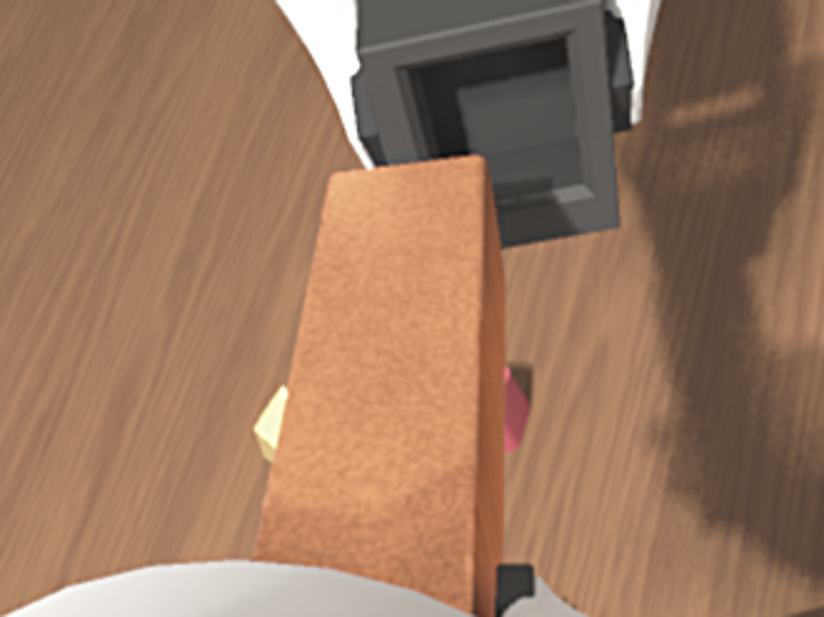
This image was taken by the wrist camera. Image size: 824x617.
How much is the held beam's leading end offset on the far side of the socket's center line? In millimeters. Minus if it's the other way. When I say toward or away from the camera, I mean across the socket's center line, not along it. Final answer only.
7.1
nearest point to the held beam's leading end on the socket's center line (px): (506, 201)
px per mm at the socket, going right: 4.9
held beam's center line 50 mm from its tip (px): (404, 417)
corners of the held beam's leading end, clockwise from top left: (326, 174), (486, 154), (507, 292), (366, 308)
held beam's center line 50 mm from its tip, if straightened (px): (422, 425)
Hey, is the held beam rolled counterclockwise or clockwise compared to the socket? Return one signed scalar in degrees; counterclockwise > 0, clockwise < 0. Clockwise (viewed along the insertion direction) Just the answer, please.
-2
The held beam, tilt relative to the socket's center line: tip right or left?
right
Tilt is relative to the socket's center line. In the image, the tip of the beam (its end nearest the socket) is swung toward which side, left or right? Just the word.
right
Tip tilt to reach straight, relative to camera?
2° toward the camera.
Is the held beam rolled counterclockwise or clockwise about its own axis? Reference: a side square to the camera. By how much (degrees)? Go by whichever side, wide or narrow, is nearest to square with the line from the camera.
counterclockwise, 16 degrees
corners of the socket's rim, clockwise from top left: (406, 75), (568, 41), (584, 190), (442, 216)
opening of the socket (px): (500, 135)
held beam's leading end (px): (421, 237)
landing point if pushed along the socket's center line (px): (421, 170)
